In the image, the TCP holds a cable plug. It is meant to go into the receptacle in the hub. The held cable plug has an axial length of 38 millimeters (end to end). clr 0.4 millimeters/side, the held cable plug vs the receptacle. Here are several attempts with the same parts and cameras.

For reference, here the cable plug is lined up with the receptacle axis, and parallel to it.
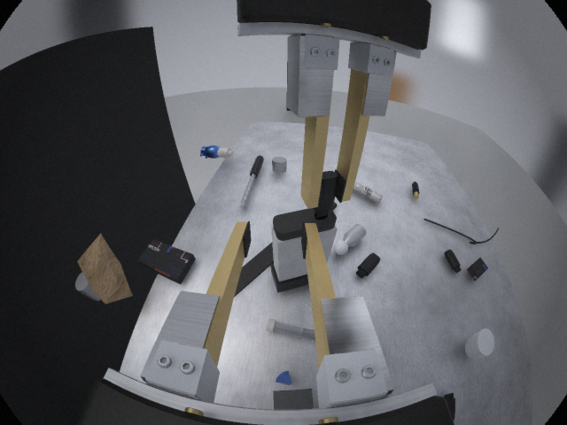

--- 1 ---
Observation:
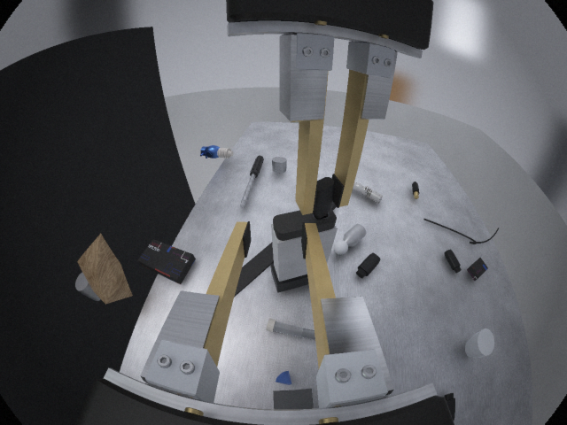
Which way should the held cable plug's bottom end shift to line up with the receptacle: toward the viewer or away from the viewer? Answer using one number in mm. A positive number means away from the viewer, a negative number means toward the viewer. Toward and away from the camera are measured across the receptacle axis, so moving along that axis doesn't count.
2

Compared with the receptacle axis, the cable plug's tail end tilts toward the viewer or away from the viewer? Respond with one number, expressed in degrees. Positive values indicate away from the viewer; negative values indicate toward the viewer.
-14

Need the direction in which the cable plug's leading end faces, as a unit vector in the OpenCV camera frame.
[0.10, 0.53, 0.84]

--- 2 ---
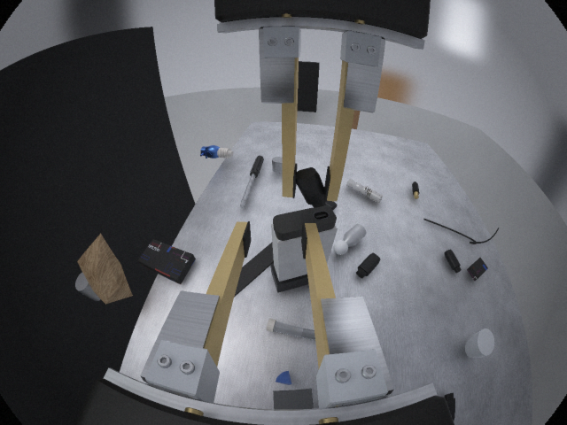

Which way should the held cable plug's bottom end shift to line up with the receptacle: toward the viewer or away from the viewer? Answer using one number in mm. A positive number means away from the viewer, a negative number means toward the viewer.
-3

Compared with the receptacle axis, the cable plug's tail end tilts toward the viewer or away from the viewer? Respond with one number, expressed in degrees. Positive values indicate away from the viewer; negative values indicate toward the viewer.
-17

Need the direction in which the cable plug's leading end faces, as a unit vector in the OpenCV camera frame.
[0.38, 0.51, 0.78]

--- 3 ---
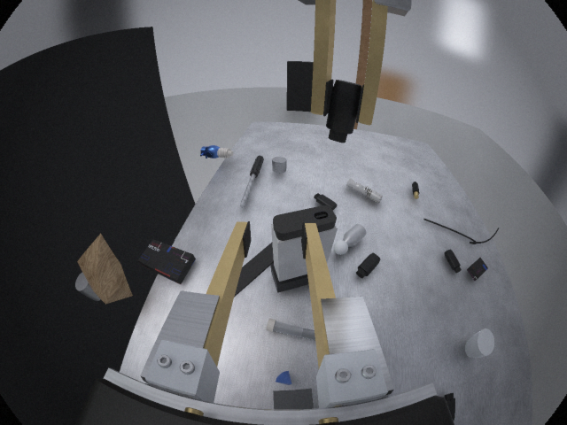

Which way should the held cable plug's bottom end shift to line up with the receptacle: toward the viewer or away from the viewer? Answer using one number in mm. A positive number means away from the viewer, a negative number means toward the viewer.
-1

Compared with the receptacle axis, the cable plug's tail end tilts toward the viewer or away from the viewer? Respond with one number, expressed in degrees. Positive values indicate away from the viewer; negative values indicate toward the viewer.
3

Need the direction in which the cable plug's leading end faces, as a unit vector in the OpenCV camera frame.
[-0.08, 0.73, 0.68]

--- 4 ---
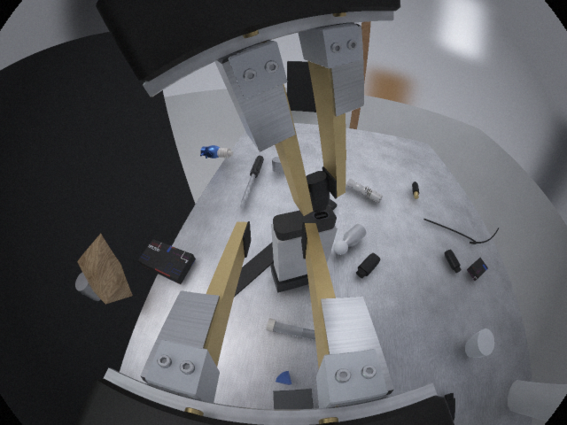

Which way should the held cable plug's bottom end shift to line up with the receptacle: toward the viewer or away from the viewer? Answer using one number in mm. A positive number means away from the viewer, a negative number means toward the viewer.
1

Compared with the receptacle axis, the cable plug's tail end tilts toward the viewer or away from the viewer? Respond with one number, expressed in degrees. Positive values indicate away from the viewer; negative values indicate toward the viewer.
-16

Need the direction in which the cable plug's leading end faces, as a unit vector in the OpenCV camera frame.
[0.22, 0.51, 0.83]

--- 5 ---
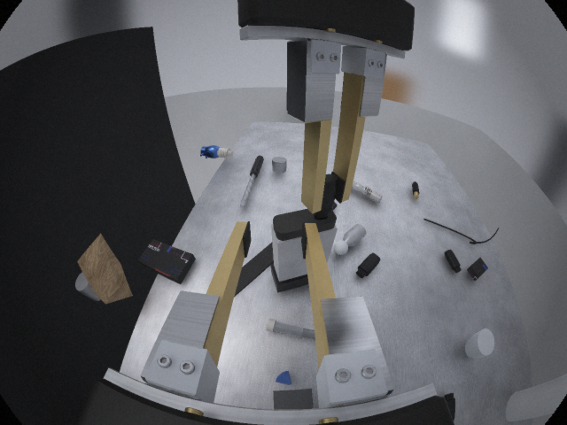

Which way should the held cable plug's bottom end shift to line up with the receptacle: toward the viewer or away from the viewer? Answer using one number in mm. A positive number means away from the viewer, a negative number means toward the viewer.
0

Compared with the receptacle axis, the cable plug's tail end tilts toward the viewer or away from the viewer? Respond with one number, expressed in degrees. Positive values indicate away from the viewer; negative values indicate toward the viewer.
0

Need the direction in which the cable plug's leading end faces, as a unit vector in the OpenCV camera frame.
[0.00, 0.70, 0.71]

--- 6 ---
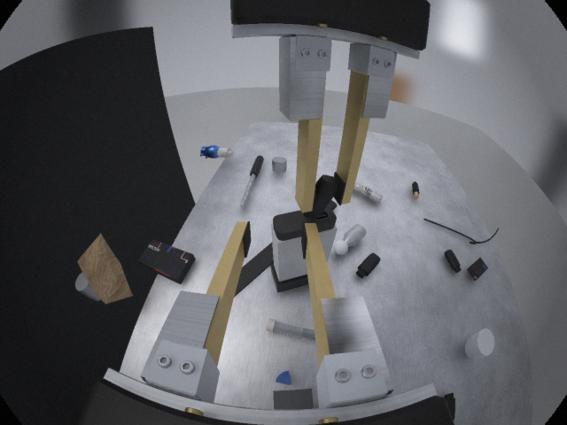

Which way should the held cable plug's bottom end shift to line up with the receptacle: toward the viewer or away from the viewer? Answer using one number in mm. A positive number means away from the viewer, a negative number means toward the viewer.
5

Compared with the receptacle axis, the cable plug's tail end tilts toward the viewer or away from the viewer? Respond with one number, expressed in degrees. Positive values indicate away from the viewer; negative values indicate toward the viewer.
5

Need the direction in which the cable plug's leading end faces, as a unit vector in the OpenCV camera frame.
[-0.32, 0.68, 0.66]
